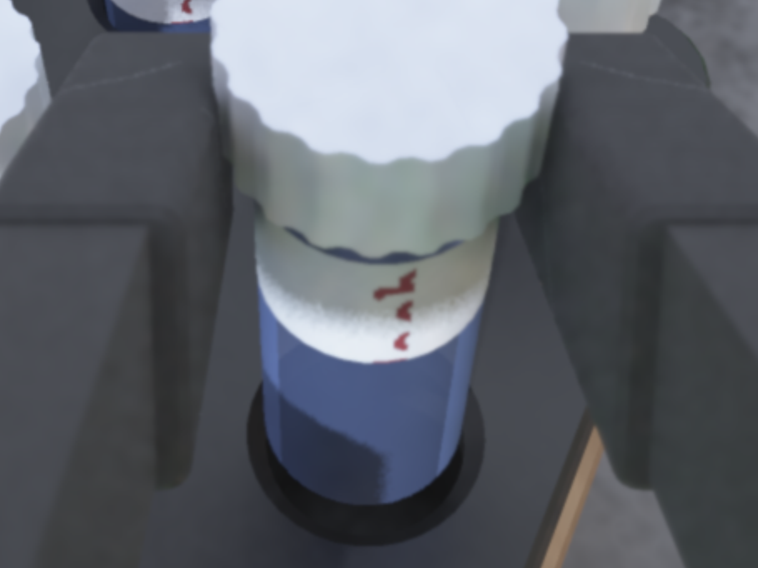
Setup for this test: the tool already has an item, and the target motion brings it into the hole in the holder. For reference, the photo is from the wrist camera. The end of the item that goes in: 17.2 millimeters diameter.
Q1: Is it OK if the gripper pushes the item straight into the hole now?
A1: Yes. It's lined up and straight, so slide it straight in.
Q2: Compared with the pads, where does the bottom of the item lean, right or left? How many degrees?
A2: Left, 0.3°
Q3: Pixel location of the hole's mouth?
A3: [365, 431]
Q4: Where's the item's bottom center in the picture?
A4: [362, 416]
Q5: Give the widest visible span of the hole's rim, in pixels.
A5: 200 px
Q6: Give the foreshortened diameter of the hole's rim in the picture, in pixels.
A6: 183 px
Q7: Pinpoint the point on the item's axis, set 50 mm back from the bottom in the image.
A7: [387, 30]
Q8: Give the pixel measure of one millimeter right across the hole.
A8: 11.3
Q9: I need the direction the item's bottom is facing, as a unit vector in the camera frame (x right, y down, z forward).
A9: [-0.01, 0.64, 0.76]
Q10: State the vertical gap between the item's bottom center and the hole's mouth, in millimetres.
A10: 2.5 mm
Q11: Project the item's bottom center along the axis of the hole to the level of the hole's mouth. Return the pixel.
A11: [362, 429]
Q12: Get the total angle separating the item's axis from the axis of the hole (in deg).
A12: 0.2°
